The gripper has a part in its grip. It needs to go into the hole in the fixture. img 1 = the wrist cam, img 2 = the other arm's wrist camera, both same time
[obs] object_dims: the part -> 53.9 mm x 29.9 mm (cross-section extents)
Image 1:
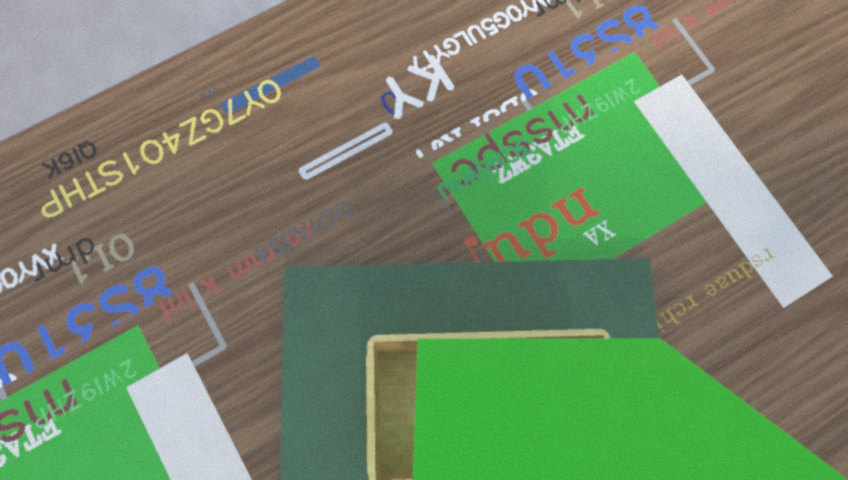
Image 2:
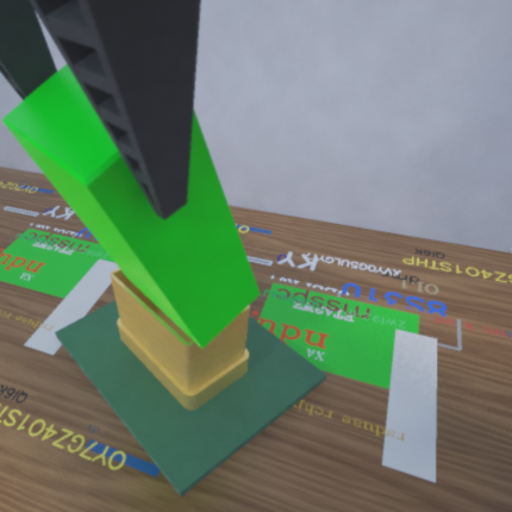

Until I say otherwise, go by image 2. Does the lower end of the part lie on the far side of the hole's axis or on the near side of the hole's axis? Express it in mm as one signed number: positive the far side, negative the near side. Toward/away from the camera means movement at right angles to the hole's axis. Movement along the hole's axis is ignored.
-7.4

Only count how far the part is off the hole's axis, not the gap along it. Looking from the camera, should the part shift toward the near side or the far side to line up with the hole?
Far side

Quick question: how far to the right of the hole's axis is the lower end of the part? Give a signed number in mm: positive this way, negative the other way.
5.6

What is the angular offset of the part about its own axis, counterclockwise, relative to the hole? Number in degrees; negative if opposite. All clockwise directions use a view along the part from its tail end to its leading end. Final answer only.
-2

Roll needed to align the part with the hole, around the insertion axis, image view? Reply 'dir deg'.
ccw 2

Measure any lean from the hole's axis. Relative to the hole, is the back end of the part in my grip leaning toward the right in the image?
No

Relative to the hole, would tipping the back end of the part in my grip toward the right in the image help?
Yes

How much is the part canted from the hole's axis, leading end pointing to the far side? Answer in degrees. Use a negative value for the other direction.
11

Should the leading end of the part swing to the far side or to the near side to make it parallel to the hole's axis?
near side

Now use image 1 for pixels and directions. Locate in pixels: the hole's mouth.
(492, 405)

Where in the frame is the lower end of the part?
(537, 402)

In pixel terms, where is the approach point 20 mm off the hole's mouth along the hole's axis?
(504, 401)

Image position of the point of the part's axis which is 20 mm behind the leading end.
(552, 435)

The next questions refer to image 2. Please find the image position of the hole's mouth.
(176, 288)

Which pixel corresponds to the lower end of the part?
(189, 286)

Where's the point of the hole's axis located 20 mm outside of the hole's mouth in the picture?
(173, 251)

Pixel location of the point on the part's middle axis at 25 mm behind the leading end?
(165, 248)

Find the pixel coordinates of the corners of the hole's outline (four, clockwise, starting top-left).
(112, 273), (167, 246), (247, 305), (187, 343)

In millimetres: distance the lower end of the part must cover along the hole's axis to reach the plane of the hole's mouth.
7.0 mm

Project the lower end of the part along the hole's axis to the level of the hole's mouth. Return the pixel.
(189, 299)

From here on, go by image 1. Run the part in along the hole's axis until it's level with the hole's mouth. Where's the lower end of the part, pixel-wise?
(531, 403)

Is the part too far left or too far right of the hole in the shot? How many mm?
Right, 9.2 mm

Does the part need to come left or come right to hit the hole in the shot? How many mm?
Left, 9.2 mm
